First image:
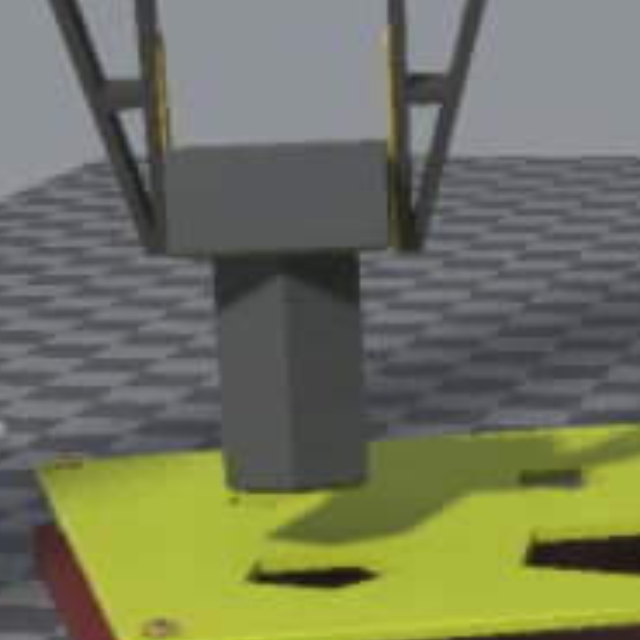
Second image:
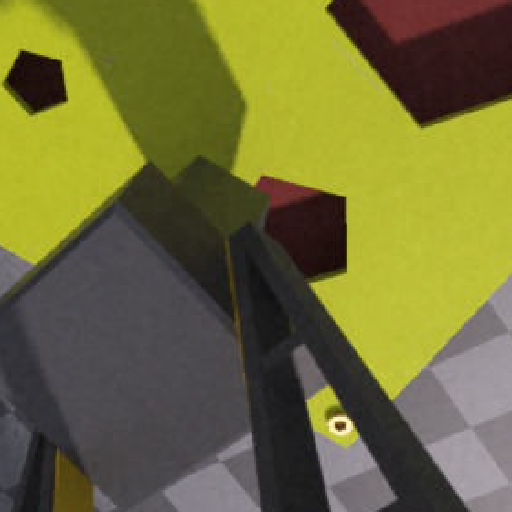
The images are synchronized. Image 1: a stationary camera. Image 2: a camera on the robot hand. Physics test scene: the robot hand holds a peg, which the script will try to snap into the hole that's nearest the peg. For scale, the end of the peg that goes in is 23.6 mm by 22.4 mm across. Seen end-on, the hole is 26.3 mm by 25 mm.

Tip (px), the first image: (299, 488)
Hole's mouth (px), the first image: (319, 570)
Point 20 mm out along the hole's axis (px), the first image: (314, 447)
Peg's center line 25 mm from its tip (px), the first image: (291, 334)
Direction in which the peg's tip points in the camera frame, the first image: [0.04, 0.98, 0.18]
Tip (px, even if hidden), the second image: (210, 217)
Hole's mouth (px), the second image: (288, 236)
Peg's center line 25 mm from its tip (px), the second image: (176, 275)
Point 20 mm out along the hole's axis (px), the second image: (281, 288)
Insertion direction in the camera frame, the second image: [0.17, -0.47, 0.87]
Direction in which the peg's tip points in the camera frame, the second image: [0.26, -0.40, 0.88]
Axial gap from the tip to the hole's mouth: 10 mm
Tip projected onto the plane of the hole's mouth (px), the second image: (217, 193)
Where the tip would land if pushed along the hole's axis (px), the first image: (301, 548)

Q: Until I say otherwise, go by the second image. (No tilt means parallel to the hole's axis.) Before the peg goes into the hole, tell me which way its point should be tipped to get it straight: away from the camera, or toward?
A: Toward

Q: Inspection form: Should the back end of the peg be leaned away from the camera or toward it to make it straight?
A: The back end should be leaned 3° away from the camera.

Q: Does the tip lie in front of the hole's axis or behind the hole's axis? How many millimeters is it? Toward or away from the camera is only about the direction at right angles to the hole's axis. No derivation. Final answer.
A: 6 mm in front

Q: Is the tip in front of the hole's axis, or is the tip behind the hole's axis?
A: In front

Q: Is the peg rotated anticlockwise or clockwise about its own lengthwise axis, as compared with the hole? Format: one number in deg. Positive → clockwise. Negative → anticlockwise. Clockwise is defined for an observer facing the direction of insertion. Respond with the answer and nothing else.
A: 13

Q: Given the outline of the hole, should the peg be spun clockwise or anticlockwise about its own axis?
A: Anticlockwise

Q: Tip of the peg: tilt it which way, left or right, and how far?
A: 6° to the left

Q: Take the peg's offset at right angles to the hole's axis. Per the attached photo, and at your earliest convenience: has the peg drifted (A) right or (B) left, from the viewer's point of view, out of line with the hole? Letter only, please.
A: B

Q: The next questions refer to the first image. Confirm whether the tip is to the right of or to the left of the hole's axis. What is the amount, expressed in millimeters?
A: 3 mm left

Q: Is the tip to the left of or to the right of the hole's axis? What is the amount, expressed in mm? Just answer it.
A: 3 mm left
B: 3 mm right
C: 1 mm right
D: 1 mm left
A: A
